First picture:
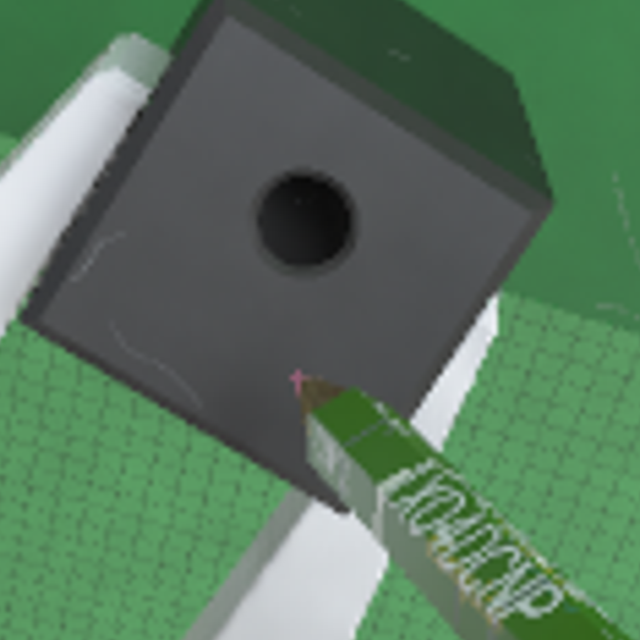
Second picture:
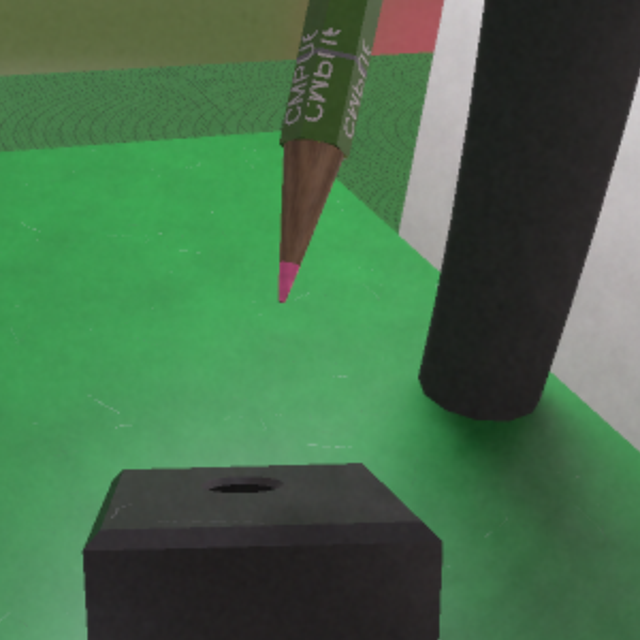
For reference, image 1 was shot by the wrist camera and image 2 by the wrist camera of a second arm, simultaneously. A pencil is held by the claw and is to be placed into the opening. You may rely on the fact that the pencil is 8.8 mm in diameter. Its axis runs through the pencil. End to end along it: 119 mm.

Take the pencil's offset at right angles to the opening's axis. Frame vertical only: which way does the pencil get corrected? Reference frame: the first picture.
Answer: Toward the top
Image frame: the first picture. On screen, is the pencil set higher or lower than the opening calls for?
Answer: lower
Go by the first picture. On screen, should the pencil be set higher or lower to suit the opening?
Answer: higher
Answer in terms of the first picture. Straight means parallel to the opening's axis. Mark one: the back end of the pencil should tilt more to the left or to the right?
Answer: left
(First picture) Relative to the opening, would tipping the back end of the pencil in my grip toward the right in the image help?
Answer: No
